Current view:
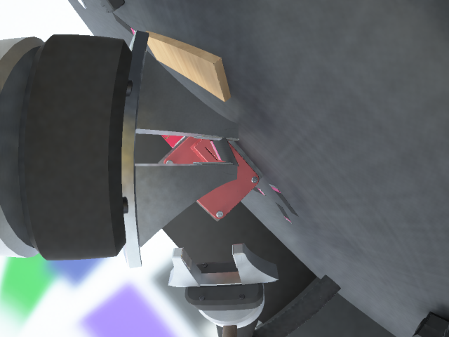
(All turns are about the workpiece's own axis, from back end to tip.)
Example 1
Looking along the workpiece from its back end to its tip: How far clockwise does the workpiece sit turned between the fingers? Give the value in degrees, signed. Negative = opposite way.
-28
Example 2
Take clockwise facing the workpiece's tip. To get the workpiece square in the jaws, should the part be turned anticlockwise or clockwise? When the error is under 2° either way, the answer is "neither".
Anticlockwise
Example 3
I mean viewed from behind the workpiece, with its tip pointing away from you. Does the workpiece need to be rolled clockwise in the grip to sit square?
Yes
